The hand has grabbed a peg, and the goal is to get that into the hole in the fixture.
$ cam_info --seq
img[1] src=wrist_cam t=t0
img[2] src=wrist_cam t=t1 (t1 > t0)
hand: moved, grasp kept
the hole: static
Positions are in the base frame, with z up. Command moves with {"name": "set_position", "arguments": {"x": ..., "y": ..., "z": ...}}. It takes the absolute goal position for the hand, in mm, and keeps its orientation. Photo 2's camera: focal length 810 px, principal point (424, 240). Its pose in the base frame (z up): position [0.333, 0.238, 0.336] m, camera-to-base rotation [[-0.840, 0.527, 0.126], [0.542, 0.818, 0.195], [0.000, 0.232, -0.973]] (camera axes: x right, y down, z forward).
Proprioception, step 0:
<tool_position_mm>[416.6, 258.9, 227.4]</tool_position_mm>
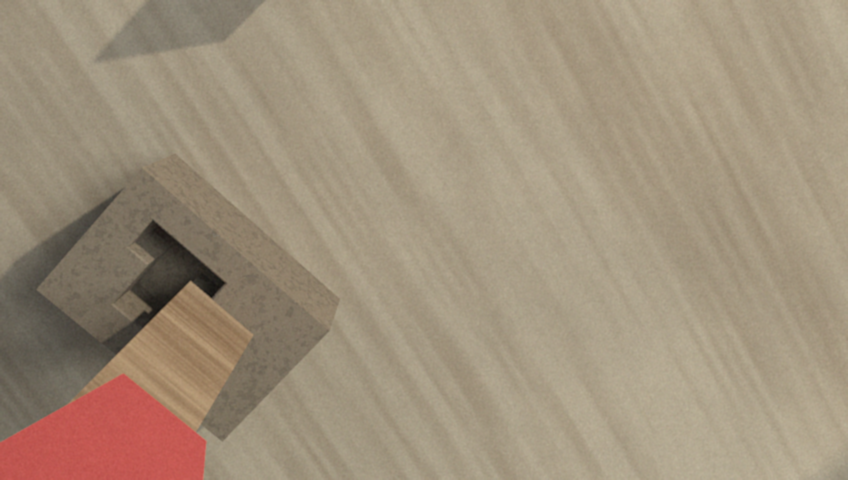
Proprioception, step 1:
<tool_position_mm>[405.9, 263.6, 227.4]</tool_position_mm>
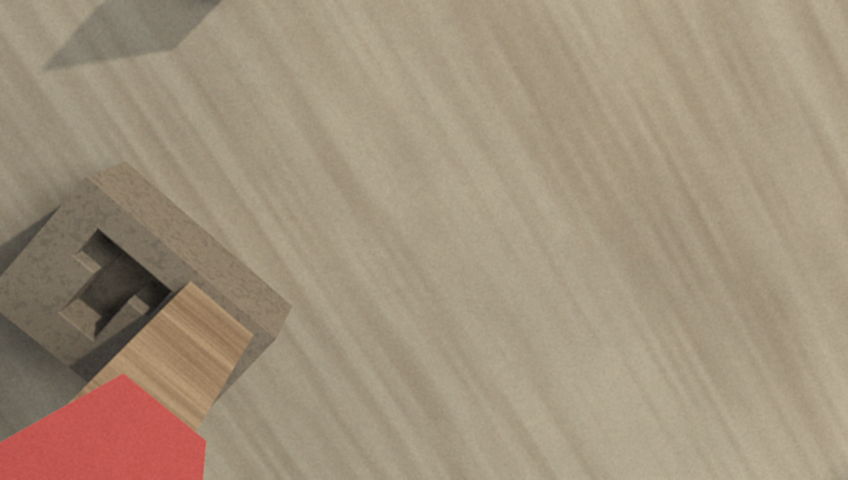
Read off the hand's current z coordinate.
227.4 mm

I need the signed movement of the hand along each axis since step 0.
[-10.7, 4.7, 0.0]
